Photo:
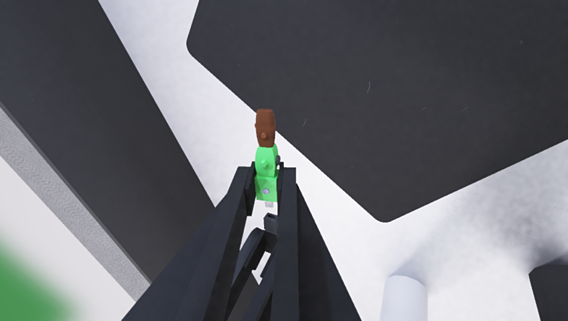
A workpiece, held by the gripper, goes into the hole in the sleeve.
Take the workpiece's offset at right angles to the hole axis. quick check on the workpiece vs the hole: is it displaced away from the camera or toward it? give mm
toward the camera, 1.7 mm
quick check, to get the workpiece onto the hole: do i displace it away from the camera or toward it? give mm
away from the camera, 1.7 mm
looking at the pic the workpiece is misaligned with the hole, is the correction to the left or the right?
to the right
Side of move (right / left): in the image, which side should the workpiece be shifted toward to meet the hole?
Right
